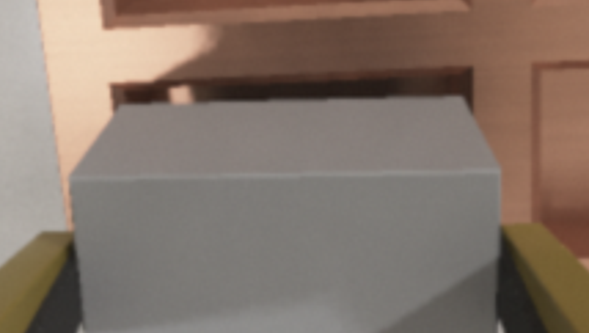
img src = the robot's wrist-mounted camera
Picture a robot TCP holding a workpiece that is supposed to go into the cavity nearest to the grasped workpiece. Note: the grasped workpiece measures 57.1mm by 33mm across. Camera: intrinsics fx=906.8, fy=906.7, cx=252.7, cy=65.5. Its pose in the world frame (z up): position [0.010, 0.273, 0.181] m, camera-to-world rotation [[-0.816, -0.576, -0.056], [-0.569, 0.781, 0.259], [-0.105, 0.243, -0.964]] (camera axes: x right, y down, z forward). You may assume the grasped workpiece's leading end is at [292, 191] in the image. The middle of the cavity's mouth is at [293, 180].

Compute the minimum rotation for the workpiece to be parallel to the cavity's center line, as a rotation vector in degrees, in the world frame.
[-1, 2, 0]
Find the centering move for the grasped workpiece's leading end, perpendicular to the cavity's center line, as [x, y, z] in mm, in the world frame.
[0.1, -0.1, 0.0]
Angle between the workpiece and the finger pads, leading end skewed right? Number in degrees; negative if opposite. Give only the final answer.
0
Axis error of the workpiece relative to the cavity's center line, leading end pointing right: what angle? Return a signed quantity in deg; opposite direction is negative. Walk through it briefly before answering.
Leading end at [292, 191]
30 mm back along its center line: [285, 274]
If it were straight, that would be at [278, 272]
The difference has a component of 7.6 px right
At about 7.17 px/mm, that's 7.6 / 7.17 = 1.1 mm
Its rear end leans asin(1.1 / 30) = 2° that way, so its leading end points left
Answer: -2
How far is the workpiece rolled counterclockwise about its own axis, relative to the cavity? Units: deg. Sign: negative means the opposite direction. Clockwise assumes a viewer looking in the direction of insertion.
-2
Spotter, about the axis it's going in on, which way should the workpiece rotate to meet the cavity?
Counterclockwise
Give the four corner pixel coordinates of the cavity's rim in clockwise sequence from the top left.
[121, 93], [461, 77], [465, 266], [141, 273]
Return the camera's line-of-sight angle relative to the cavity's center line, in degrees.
22
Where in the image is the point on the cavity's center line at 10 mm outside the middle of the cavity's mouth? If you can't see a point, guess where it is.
[290, 201]
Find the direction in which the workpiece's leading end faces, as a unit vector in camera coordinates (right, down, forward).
[0.07, -0.25, 0.97]
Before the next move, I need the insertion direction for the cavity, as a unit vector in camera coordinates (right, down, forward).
[0.11, -0.24, 0.96]
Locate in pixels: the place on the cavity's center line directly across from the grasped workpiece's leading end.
[292, 190]
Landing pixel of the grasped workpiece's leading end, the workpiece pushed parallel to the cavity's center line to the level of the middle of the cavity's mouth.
[294, 181]
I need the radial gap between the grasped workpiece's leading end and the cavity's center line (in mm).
0.2
